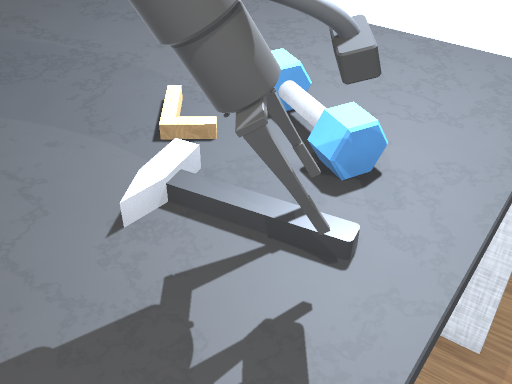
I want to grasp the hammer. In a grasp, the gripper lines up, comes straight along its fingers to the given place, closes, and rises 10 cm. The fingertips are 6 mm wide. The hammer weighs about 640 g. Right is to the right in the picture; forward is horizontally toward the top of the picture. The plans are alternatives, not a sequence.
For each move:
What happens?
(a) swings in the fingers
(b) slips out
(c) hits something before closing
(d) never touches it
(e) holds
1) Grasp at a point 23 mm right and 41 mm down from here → a
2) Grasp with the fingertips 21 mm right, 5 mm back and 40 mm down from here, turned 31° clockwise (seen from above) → a
